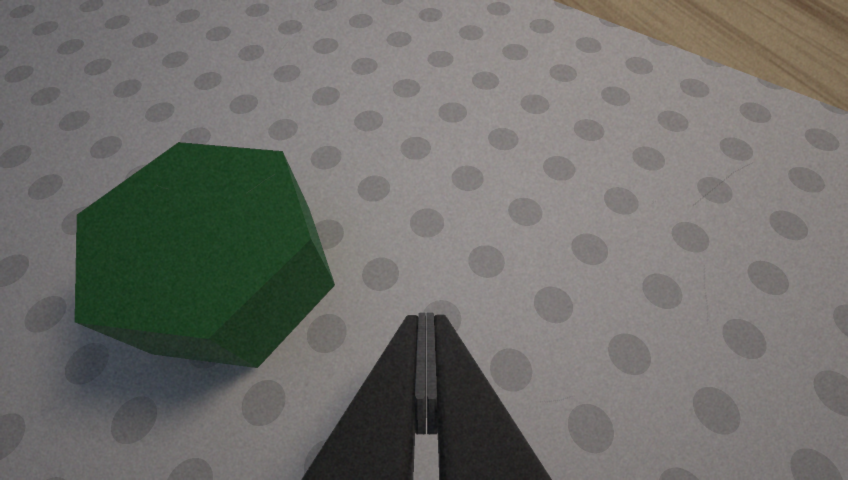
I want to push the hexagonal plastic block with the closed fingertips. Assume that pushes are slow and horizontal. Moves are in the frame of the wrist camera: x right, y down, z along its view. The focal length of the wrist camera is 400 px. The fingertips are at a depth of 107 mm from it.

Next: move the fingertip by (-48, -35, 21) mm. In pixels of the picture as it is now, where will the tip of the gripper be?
(275, 202)

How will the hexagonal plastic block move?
It slides, and turns counterclockwise by about 25° (seen from above).

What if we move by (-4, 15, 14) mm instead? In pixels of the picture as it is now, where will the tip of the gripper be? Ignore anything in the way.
(413, 367)

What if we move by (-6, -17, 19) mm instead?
(408, 259)

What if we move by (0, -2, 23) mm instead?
(425, 306)

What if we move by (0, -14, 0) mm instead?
(426, 275)
